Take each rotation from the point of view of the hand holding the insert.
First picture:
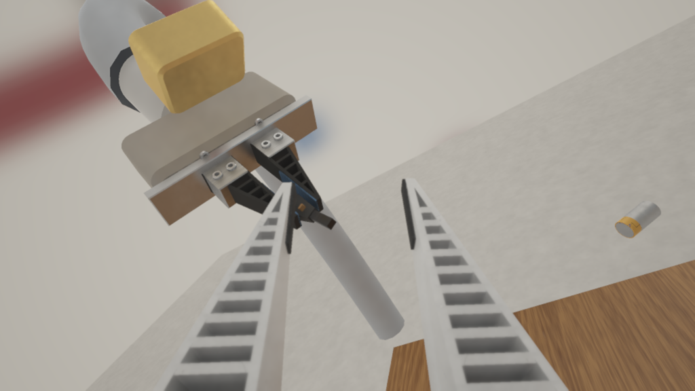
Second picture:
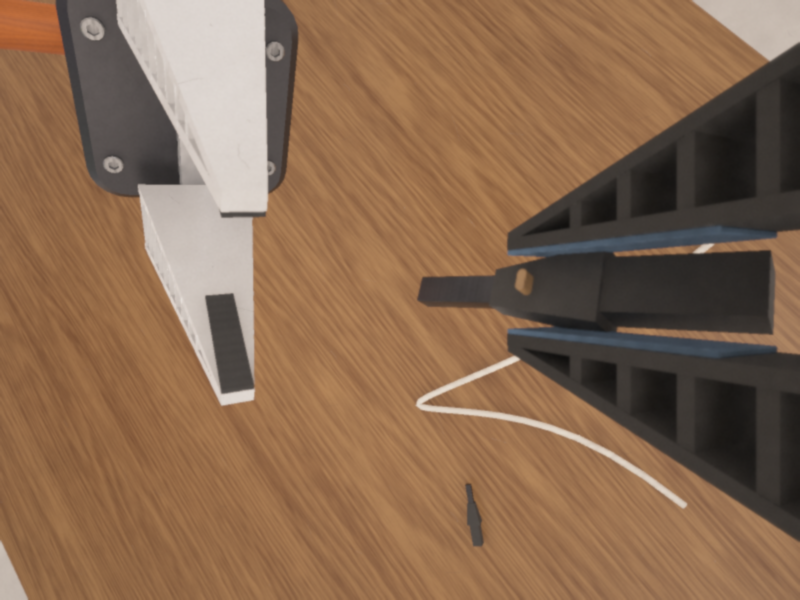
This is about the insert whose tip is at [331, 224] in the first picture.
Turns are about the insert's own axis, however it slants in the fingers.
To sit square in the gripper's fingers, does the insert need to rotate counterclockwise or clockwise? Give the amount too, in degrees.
counterclockwise, 20°
